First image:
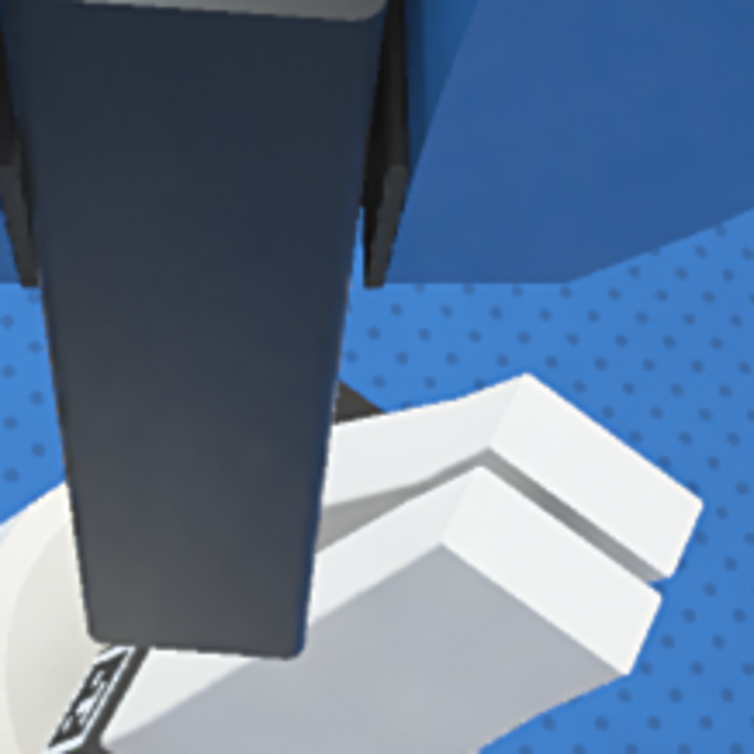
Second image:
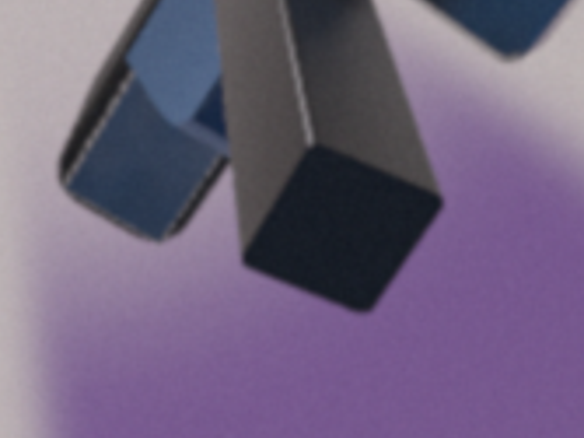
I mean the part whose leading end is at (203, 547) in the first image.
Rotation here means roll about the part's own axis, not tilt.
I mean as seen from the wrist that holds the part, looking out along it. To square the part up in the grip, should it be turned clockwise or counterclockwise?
counterclockwise

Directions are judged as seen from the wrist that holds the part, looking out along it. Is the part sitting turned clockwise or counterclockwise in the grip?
clockwise

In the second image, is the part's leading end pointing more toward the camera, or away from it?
toward

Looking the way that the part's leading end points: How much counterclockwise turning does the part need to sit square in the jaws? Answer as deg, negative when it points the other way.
4.9
